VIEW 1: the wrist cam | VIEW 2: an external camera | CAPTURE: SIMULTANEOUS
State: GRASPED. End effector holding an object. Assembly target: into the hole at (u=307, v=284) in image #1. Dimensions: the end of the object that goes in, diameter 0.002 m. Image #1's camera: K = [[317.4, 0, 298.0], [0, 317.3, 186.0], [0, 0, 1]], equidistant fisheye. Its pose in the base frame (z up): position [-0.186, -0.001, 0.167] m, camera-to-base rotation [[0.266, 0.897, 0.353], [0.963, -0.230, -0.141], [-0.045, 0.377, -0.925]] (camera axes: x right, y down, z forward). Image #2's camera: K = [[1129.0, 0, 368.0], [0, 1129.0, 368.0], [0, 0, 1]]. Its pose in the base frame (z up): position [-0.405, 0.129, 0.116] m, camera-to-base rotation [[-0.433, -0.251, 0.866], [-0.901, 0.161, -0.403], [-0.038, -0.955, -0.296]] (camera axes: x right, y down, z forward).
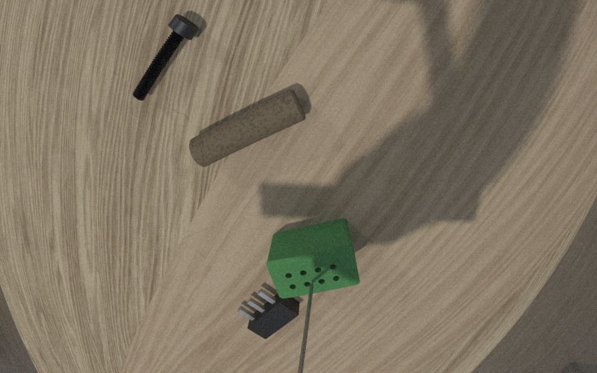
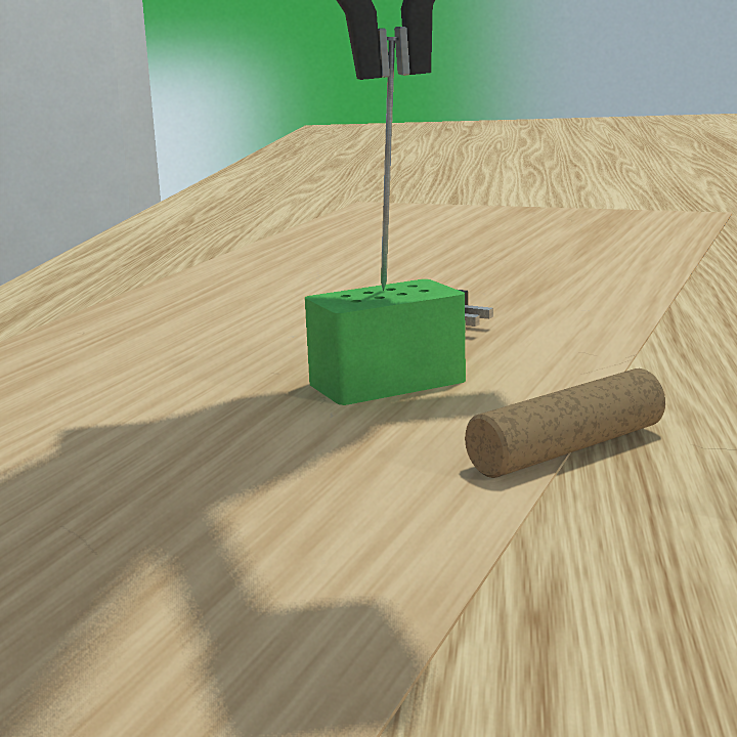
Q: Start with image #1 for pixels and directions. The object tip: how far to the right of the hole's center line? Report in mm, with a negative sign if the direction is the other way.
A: 2.8
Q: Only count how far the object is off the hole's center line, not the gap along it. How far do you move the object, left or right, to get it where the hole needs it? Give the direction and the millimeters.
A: 2.8 mm left
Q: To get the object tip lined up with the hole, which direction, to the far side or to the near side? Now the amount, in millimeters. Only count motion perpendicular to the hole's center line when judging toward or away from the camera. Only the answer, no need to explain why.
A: far side, 1.7 mm
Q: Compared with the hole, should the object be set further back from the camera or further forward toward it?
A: Further back
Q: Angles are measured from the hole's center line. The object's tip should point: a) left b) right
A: a
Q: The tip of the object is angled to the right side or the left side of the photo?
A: It is angled to the right side.
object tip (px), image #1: x=312, y=282
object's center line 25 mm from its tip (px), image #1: x=308, y=313
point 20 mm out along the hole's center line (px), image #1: x=306, y=309
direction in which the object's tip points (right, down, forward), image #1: [0.11, -0.37, 0.92]
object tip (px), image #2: x=383, y=290
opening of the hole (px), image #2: x=390, y=289
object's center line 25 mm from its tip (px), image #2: x=385, y=215
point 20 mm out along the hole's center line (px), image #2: x=388, y=229
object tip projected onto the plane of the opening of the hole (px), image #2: x=383, y=291
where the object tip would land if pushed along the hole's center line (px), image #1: x=312, y=281
